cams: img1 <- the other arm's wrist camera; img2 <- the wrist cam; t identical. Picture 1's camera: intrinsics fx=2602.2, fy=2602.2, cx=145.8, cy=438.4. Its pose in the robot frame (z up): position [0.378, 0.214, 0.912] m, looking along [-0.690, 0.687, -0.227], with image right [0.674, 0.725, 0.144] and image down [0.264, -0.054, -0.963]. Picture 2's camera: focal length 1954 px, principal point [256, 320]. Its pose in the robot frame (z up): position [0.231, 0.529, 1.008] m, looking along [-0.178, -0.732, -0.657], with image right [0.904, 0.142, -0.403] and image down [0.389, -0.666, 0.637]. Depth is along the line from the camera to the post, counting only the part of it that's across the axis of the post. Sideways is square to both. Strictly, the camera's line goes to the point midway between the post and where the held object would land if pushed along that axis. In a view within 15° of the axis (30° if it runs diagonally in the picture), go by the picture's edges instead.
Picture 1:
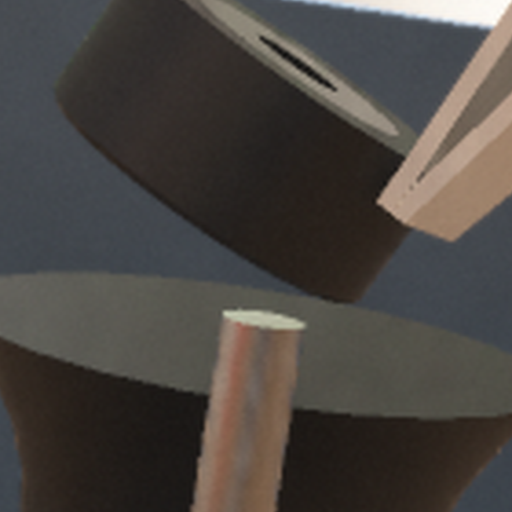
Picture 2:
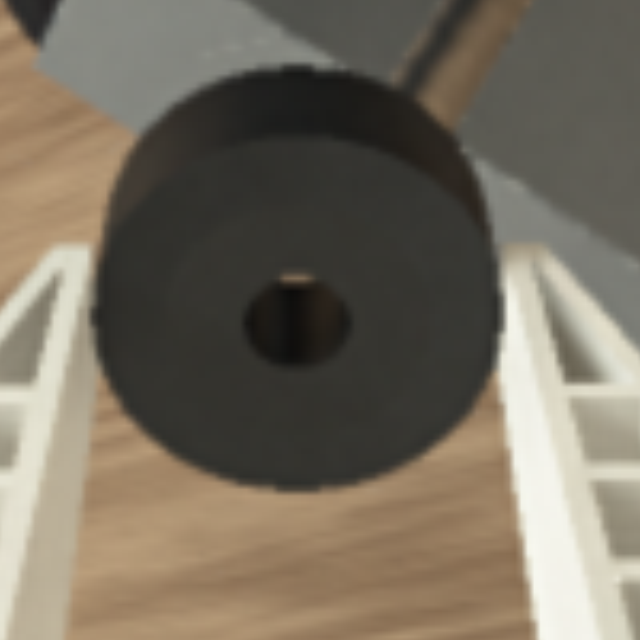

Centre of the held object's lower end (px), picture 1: [204, 196]
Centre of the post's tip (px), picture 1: [263, 319]
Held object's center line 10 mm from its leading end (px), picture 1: [262, 114]
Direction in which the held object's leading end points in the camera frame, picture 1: [-0.56, 0.79, 0.24]
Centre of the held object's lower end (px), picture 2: [296, 238]
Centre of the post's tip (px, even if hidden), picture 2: [398, 144]
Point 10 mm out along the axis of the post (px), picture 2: [360, 206]
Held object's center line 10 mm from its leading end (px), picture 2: [297, 290]
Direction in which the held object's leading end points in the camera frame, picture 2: [0.01, -0.51, 0.86]
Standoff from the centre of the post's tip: 11.4 mm
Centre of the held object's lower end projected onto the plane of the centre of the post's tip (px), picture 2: [341, 169]
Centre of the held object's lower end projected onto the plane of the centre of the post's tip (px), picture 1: [187, 309]
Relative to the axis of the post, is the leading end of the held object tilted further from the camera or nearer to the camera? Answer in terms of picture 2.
Further
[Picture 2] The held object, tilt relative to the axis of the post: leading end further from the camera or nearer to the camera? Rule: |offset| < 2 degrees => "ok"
Further
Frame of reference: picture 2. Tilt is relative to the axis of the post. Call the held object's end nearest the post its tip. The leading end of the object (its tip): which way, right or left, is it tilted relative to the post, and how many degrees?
Left, 15.4°
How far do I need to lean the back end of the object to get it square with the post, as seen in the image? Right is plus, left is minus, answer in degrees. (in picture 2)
-15.4°
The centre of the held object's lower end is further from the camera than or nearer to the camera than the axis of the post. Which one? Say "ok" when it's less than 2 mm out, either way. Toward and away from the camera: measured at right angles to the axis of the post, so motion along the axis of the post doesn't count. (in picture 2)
Further
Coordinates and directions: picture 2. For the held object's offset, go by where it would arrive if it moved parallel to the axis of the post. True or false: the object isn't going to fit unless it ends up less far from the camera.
True
